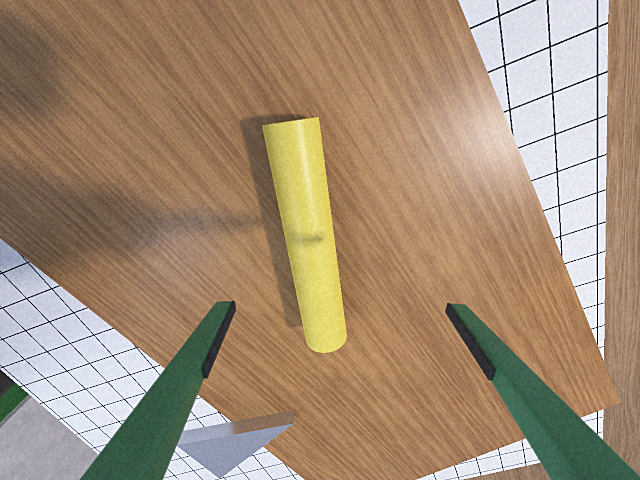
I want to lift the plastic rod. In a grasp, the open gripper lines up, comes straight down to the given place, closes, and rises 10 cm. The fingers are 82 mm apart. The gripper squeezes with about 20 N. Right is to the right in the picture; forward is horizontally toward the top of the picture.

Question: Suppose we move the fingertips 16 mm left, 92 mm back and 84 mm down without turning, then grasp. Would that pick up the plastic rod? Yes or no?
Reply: No
